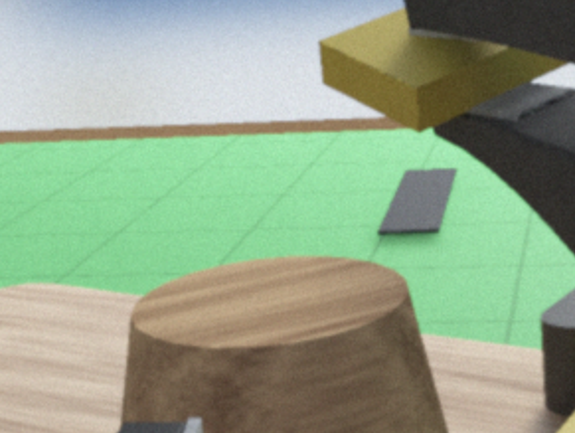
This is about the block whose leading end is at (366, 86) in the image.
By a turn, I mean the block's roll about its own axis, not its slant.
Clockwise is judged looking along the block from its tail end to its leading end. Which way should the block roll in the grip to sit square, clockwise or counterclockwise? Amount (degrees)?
15° clockwise

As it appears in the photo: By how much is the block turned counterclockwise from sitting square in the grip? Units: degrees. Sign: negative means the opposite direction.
-15

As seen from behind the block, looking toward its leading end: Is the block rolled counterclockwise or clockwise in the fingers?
Counterclockwise

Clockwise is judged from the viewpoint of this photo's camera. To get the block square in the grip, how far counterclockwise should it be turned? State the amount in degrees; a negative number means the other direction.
+15

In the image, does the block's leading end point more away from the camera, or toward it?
Toward
